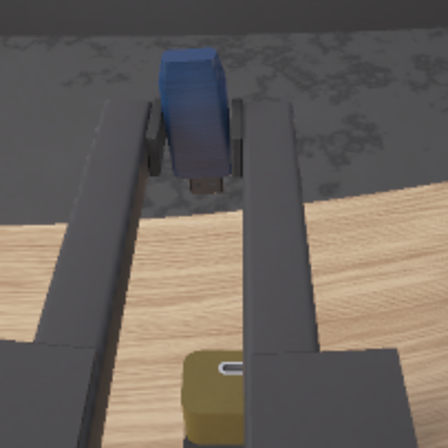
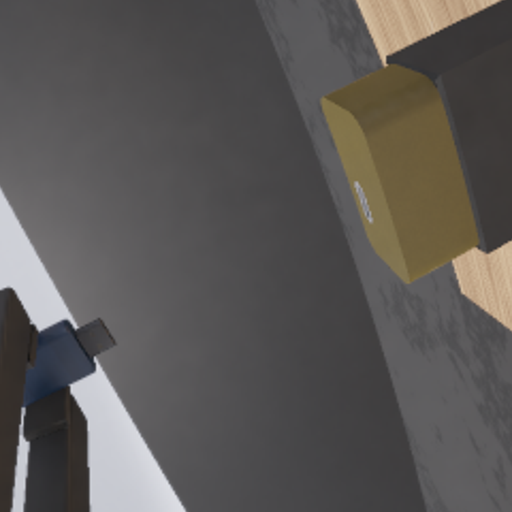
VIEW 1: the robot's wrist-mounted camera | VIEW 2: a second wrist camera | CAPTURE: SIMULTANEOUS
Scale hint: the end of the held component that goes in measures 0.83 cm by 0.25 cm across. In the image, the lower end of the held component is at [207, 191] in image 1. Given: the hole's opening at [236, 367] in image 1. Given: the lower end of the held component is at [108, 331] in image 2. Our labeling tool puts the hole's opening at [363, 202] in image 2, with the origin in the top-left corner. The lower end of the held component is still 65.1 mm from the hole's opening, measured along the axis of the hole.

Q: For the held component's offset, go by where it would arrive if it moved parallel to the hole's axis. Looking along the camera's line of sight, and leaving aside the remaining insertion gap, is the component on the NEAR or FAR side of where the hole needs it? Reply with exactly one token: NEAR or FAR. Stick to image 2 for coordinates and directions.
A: FAR
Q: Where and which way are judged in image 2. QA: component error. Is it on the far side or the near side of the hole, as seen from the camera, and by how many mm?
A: Far side, 8 mm
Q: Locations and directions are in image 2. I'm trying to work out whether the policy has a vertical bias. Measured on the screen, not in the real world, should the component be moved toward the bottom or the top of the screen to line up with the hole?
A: Top
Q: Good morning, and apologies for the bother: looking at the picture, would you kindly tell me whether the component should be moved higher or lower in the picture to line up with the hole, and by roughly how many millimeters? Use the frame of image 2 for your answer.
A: Higher, by 2 mm
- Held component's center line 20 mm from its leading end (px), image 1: [198, 127]
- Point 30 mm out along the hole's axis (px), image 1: [233, 302]
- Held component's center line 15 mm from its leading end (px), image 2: [52, 359]
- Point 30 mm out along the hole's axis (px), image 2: [243, 260]
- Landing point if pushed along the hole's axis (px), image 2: [360, 213]
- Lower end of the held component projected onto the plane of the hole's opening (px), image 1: [219, 353]
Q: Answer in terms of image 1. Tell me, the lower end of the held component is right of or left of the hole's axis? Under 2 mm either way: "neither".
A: Left
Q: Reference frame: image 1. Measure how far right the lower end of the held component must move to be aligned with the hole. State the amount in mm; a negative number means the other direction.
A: 5
